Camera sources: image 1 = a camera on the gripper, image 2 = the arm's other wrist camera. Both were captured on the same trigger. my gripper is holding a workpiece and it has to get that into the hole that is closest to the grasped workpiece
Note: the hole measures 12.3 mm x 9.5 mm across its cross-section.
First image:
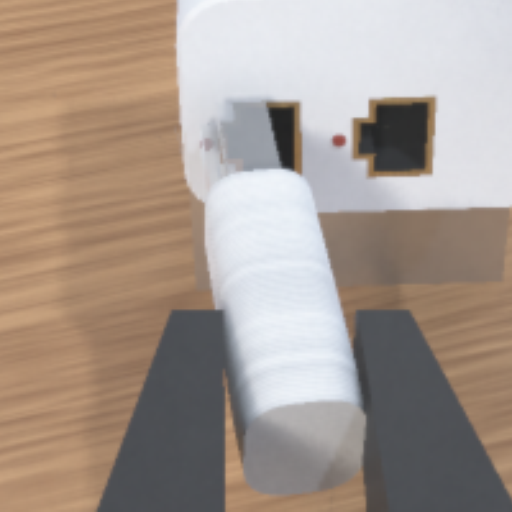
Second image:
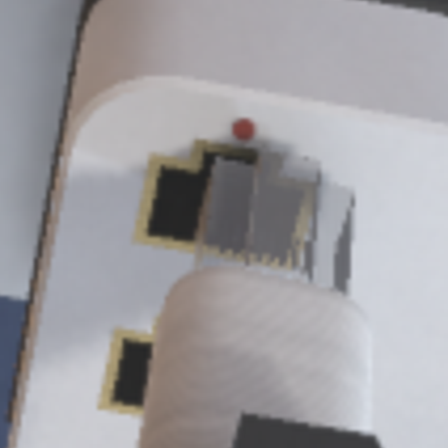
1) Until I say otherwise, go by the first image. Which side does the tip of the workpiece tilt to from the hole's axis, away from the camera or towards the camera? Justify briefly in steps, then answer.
Tip at (240, 133)
30 mm back along its center line: (275, 306)
If it were straight, that would be at (244, 302)
The difference has a component of 7.1 px away from the camera
At about 6.02 px/mm, that's 7.1 / 6.02 = 1.2 mm
Its tail end leans asin(1.2 / 30) = 2° that way, so its tip points towards the camera
So: Towards
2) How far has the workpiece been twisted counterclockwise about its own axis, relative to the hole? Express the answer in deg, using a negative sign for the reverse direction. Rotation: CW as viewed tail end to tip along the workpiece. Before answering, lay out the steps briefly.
Across its tip, its midline runs from (208, 136) to (271, 130)
Matched to the hole, that would run from (208, 136) to (271, 129)
So it's rolled about 2° clockwise
So: -2
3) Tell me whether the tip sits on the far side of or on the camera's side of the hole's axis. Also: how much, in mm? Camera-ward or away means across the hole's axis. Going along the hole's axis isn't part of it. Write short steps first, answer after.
The first image: tip at (240, 133), hole at (268, 141)
The second image: tip at (276, 200), hole at (224, 212)
Let g be the gap along the axis, d the offset away from the first image's camera, and s the offset to the right in the first image
s ≈ -3.8 mm
In the first image it looks -1.3 mm out along the axis: 0.66 g + 0.75 d + 0.01 s = -1.3
In the second image it looks 4.2 mm across the axis (right is positive): -0.99 d - 0.14 s = 4.2
Solving: g = 2.3 mm, d = -3.7 mm
So: Camera's side, 3.7 mm
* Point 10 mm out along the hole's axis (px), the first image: (270, 191)
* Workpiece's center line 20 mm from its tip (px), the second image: (258, 382)
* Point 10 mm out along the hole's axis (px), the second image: (221, 287)
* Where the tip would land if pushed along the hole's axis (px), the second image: (276, 183)
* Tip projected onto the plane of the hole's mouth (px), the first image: (239, 121)
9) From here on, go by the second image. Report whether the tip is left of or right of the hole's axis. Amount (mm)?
Right, 4.3 mm
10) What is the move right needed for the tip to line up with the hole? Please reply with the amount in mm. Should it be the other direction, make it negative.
-4.3
